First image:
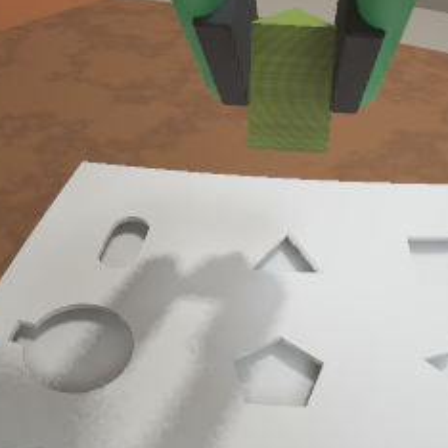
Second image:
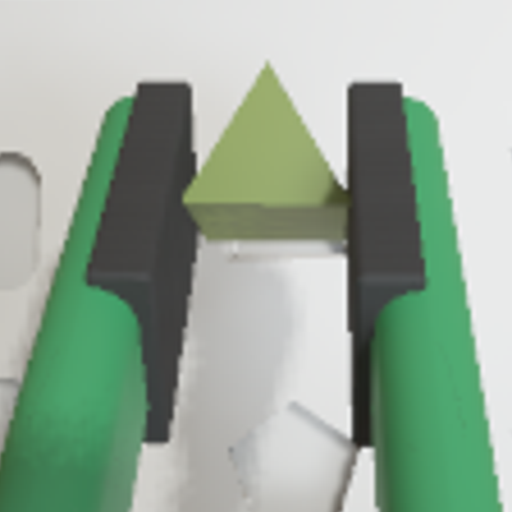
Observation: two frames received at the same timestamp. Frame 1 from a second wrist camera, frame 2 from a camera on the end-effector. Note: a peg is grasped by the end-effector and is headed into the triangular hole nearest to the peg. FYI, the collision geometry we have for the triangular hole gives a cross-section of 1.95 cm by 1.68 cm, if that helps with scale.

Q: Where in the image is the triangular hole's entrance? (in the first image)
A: (285, 256)
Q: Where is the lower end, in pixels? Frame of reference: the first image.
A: (289, 140)
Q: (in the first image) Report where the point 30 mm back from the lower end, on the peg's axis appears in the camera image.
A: (295, 19)
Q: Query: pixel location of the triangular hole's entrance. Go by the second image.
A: (290, 221)
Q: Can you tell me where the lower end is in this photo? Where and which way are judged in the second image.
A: (277, 202)
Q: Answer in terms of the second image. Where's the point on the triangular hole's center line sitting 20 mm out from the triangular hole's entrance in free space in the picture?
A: (286, 200)
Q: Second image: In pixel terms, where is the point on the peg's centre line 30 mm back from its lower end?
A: (266, 155)
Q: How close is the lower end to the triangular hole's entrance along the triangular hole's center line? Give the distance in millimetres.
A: 41.9 mm
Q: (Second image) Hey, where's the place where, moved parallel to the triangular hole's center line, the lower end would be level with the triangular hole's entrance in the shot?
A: (287, 244)
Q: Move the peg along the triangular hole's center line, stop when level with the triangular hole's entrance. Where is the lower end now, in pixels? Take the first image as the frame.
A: (282, 265)
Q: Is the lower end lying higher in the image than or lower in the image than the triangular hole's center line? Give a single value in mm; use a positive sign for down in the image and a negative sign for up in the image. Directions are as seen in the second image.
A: 4.0
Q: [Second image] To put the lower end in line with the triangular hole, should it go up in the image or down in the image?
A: Up
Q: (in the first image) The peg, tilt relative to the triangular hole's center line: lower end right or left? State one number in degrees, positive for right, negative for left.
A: 0
